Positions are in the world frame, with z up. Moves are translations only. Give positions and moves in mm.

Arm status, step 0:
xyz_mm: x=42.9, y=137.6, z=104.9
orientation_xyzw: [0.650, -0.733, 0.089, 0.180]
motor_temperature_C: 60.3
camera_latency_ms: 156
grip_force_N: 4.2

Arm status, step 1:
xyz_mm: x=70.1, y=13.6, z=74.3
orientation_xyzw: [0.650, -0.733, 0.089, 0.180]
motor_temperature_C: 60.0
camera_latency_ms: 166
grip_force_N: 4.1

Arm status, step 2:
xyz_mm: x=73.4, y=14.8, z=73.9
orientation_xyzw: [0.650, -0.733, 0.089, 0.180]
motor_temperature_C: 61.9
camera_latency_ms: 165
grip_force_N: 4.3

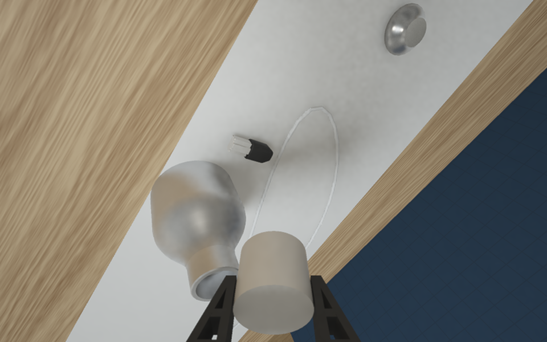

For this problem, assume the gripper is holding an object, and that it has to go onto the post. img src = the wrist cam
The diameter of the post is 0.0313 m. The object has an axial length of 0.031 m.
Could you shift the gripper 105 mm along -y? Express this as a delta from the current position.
x=0.0, y=-105.0, z=0.0
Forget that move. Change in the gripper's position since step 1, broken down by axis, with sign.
x=3.3, y=1.2, z=-0.4
